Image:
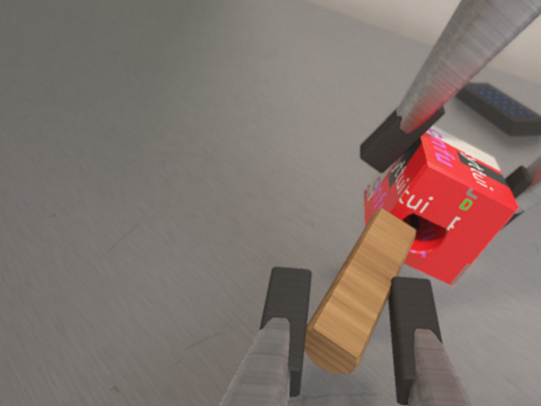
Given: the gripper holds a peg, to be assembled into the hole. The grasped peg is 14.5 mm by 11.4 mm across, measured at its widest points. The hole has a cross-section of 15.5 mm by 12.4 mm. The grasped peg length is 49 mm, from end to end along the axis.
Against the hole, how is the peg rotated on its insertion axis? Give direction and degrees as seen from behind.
Anticlockwise 4°
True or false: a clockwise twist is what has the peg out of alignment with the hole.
False
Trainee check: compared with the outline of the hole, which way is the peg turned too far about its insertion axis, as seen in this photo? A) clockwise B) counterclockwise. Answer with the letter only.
B
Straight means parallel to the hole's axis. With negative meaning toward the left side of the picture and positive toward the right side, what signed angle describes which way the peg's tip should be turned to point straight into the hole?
-21°
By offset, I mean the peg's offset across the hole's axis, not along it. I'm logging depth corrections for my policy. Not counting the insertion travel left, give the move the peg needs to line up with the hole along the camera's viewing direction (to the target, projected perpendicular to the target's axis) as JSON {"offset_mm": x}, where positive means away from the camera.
{"offset_mm": 6.3}
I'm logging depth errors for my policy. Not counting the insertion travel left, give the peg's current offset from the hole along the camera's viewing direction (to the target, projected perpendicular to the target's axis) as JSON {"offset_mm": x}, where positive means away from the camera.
{"offset_mm": -6.3}
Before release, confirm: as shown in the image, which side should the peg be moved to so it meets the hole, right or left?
Right
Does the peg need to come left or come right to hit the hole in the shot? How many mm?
Right, 8.6 mm
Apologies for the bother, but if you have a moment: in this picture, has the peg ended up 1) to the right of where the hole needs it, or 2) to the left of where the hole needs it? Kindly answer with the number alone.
2
